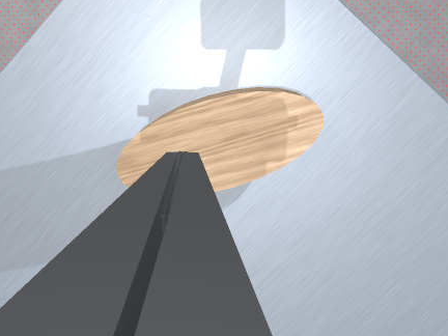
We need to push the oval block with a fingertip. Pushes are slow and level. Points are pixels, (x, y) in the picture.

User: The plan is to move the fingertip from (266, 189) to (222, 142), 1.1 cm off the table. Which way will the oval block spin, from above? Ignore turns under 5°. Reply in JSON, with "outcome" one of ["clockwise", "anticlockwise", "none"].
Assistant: {"outcome": "none"}
